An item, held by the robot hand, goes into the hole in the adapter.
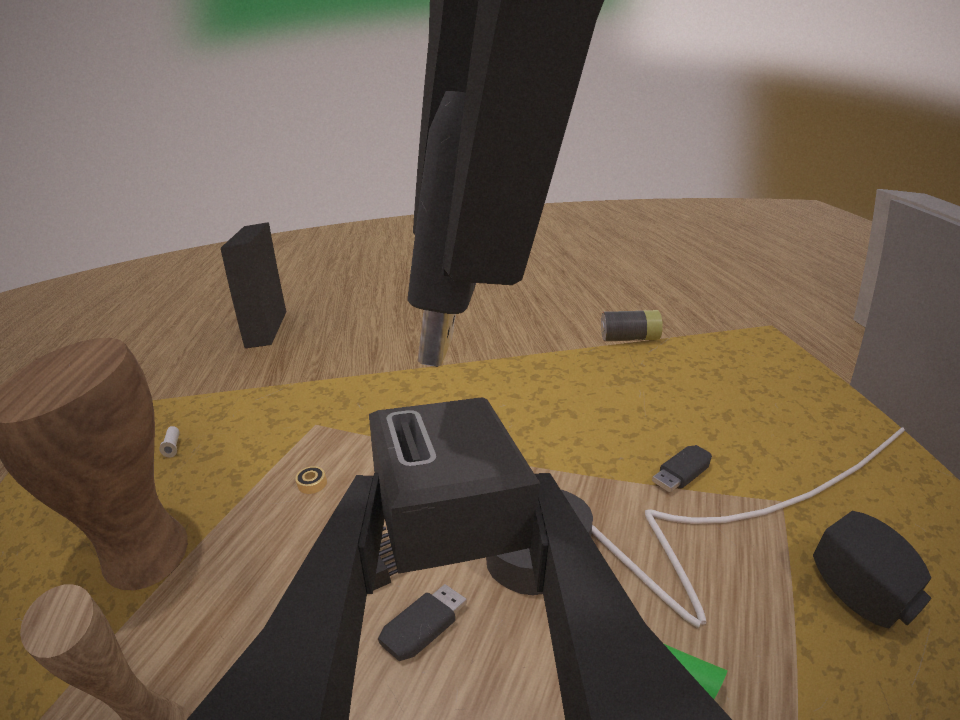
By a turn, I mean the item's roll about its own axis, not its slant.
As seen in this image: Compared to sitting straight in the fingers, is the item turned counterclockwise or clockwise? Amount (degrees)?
22 deg clockwise
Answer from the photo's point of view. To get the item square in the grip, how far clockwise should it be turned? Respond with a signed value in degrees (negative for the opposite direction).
-22
